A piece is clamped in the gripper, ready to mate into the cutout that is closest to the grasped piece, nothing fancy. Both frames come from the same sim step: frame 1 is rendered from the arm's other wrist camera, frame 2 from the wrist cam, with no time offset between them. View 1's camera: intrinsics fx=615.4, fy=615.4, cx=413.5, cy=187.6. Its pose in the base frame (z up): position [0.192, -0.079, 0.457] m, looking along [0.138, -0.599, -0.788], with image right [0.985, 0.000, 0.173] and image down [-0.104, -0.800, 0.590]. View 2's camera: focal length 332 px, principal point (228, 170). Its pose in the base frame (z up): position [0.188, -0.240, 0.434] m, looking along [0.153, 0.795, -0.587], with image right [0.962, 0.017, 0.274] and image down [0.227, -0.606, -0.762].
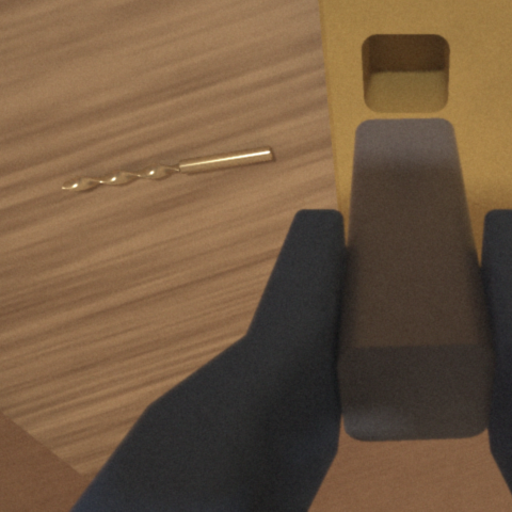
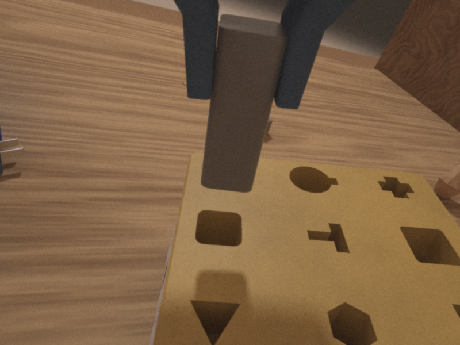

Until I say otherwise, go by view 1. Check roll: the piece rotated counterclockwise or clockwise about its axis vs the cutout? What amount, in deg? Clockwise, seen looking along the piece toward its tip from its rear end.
0.0°
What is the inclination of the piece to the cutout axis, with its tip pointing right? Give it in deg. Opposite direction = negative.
-2.2
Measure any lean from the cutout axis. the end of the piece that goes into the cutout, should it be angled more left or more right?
right
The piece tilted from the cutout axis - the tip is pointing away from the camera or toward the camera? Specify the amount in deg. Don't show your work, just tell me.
away, 1.4°
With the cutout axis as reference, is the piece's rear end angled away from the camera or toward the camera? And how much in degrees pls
toward, 1.4°
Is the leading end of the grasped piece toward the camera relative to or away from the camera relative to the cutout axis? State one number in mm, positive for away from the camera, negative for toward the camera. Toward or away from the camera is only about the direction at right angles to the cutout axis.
+2.5
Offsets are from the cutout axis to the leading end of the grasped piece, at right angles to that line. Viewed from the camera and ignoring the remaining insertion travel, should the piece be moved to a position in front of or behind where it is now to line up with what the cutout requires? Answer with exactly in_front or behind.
in_front
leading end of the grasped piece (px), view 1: (405, 161)
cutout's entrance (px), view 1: (405, 75)
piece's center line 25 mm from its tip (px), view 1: (409, 249)
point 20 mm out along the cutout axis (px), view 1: (404, 120)
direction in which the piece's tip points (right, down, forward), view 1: [-0.04, -0.58, 0.81]
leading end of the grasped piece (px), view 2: (226, 174)
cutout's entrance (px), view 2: (219, 227)
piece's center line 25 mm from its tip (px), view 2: (237, 112)
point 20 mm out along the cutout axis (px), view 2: (223, 192)
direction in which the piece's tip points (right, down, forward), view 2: [-0.14, 0.80, 0.58]
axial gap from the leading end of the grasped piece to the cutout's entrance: 30.8 mm
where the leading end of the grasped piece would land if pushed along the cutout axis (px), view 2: (219, 231)
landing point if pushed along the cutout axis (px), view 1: (406, 85)
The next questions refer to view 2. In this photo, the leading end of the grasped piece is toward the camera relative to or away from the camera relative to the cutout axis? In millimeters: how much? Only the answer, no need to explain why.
toward, 2.5 mm
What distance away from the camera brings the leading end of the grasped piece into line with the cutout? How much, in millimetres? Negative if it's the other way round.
+2.5
